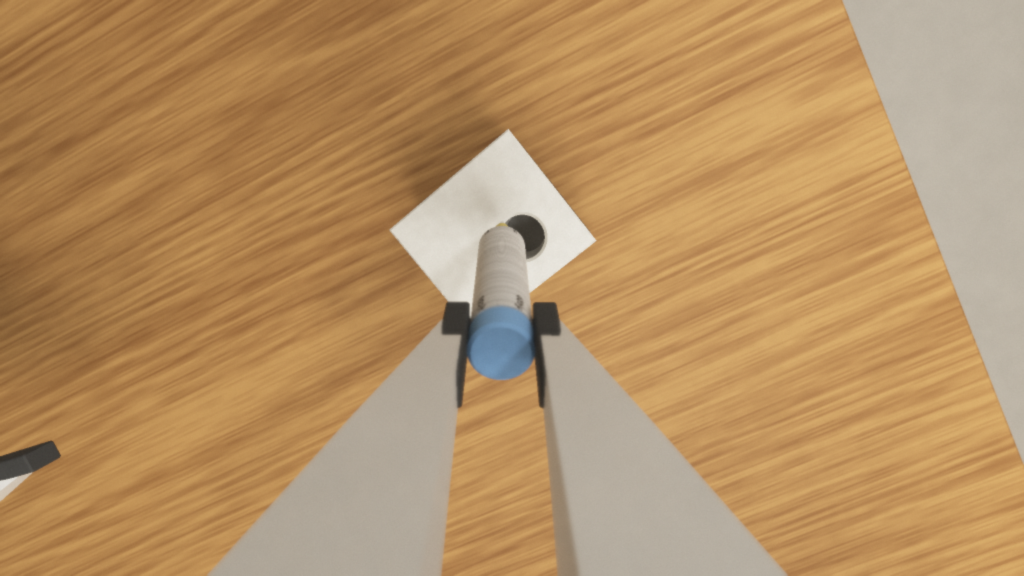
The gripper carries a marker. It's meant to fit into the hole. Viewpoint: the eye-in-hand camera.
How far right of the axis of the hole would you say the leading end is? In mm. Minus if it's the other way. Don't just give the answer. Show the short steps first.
Leading end at (501, 223), hole at (522, 237)
Gap along the axis ≈ 6.3 mm
Pushed straight in, it lands at (503, 222)
Its miss has a component of 19.0 px left
Scale that way ≈ 2.28 px/mm
Offset = 19.0 / 2.28 = 8.3 mm
So: -8.3
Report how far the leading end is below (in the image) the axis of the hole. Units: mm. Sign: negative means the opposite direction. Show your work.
Leading end at (501, 223), hole at (522, 237)
Gap along the axis ≈ 6.3 mm
Pushed straight in, it lands at (503, 222)
Its miss has a component of 14.9 px up in the image
Scale that way ≈ 2.29 px/mm
Offset = 14.9 / 2.29 = 6.5 mm
So: -6.5
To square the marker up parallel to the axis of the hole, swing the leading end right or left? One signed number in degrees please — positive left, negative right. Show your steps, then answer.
Leading end at (501, 223)
50 mm back along its center line: (501, 270)
If it were straight, that would be at (489, 230)
The difference has a component of 11.1 px right
At about 2.93 px/mm, that's 11.1 / 2.93 = 3.8 mm
Its back end leans asin(3.8 / 50) = 4° that way, so its leading end points left
So: -4
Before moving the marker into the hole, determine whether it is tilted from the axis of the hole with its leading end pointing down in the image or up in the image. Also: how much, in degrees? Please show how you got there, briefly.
Leading end at (501, 223)
50 mm back along its center line: (501, 270)
If it were straight, that would be at (489, 230)
The difference has a component of 40.9 px down in the image
At about 2.93 px/mm, that's 40.9 / 2.93 = 14.0 mm
Its back end leans asin(14.0 / 50) = 16° that way, so its leading end points up in the image
So: up, 16°
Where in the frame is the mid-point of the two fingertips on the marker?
(501, 316)
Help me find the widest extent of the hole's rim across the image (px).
45 px
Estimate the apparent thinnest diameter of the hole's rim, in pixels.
45 px
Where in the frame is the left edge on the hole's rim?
(499, 237)
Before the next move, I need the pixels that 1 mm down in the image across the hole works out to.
2.3
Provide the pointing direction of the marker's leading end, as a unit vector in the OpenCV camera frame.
[-0.01, -0.43, 0.90]
